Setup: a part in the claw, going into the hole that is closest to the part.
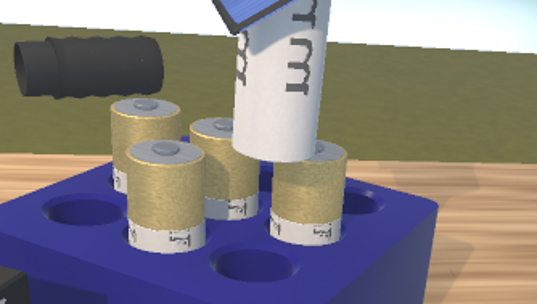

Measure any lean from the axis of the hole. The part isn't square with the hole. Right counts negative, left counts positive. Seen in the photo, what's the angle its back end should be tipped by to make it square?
1.9°
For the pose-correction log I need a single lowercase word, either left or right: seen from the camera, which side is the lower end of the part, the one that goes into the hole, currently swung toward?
left
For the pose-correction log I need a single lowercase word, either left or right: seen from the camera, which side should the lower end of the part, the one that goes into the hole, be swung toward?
right
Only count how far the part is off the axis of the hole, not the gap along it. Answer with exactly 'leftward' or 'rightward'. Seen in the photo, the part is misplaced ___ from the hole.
rightward
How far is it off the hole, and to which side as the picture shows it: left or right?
3.0 mm to the right
